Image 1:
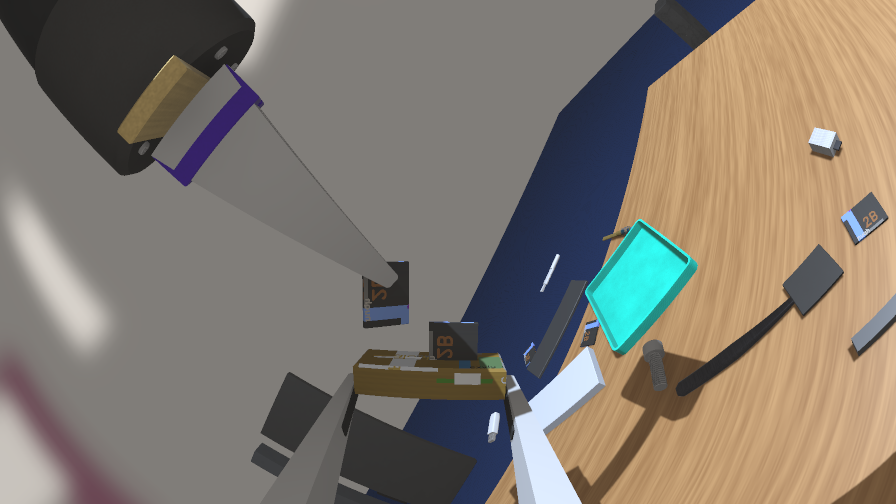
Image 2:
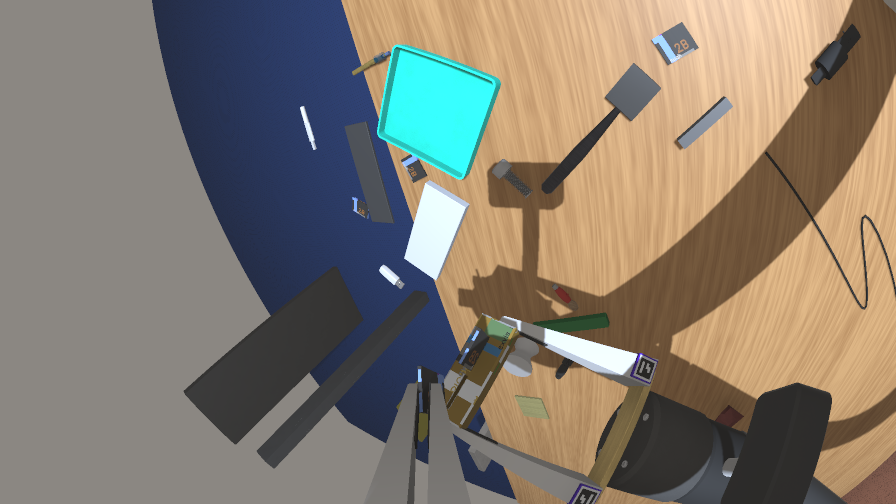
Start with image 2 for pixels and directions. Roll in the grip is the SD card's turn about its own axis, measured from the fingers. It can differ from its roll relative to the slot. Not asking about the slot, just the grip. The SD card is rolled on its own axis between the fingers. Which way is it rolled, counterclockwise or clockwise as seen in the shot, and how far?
Counterclockwise, 3°
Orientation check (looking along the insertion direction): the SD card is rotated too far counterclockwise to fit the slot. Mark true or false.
True
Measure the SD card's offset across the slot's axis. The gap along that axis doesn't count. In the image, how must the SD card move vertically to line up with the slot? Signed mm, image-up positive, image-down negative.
+4.7 mm
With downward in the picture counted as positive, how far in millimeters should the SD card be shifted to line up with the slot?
-4.7 mm
